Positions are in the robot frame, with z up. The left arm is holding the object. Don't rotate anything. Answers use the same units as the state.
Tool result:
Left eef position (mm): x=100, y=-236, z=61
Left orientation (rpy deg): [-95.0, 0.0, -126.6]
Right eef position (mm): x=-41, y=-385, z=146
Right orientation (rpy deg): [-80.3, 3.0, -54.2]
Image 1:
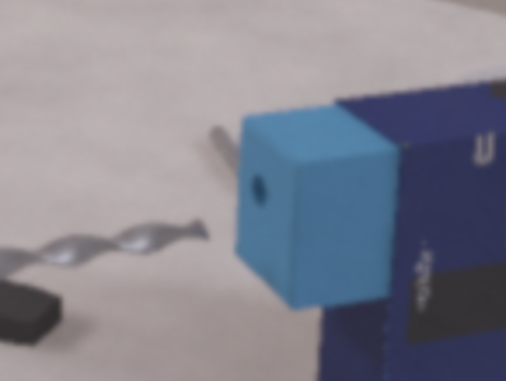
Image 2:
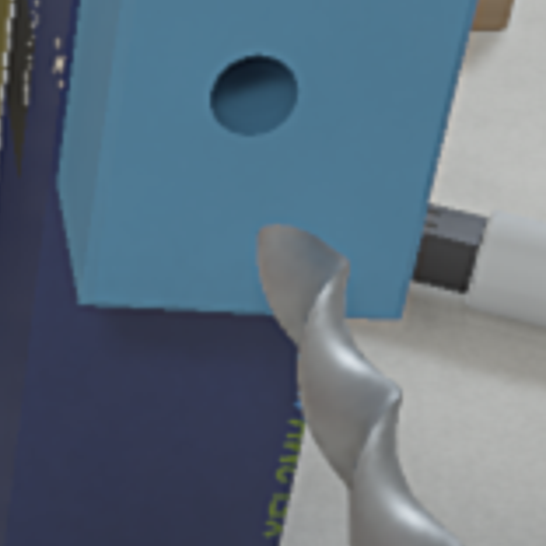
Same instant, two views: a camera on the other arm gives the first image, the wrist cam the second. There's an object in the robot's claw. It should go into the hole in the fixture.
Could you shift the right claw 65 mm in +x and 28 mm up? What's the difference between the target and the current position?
x=65, y=0, z=28
